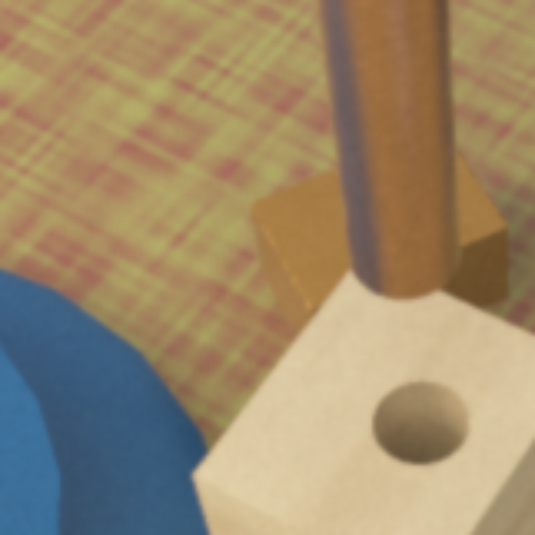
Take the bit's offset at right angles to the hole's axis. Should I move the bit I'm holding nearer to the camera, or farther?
I should move it farther.
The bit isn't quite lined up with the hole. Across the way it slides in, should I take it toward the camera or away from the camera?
away
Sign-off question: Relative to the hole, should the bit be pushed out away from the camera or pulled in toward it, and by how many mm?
Out away from the camera, 1.2 mm
